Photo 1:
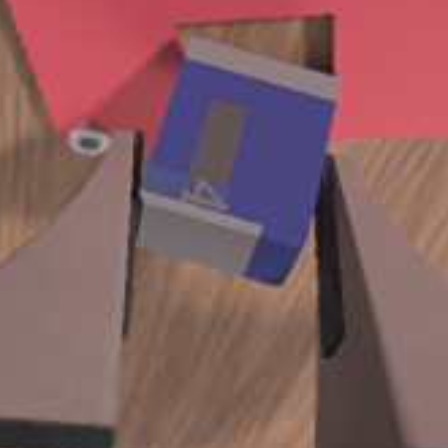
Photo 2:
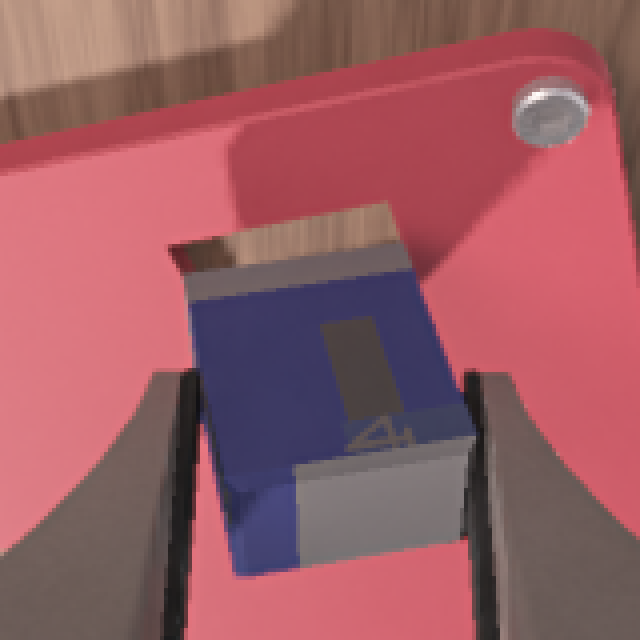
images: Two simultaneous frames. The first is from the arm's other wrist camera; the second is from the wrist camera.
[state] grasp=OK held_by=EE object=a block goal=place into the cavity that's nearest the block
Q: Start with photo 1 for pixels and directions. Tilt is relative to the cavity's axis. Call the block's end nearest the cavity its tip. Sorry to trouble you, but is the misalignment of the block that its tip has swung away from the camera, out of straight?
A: No
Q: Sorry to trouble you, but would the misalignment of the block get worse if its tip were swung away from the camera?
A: No
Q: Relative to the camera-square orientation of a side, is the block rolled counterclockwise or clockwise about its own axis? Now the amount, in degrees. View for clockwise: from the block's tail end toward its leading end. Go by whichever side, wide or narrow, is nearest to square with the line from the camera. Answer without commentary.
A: clockwise, 1.6°
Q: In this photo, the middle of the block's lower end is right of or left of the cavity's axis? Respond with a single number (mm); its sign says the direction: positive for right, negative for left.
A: 0.1
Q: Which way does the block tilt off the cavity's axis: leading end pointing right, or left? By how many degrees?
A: right, 13.1°
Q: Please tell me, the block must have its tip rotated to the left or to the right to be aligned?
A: To the left.
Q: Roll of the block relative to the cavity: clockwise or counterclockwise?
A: clockwise
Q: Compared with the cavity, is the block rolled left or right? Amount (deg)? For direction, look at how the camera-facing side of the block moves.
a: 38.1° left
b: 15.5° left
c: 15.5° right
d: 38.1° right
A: c
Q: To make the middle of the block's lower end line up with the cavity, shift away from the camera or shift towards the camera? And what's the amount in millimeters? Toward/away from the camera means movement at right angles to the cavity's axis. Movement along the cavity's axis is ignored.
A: towards, 0.5 mm
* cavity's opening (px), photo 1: [257, 56]
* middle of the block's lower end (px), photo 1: [258, 81]
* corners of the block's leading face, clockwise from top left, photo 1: [199, 36], [334, 76], [313, 123], [187, 87]
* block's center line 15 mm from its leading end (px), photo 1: [233, 170]
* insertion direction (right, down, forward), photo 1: [0.01, -0.79, 0.61]
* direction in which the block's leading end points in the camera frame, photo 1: [0.24, -0.80, 0.54]
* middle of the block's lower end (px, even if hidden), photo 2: [293, 304]
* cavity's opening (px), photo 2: [296, 275]
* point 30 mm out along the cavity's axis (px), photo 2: [290, 537]
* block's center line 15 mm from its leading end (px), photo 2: [325, 417]
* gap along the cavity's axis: 4.2 mm
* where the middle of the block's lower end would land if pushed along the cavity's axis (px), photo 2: [294, 271]
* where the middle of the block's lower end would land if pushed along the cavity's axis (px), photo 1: [257, 59]
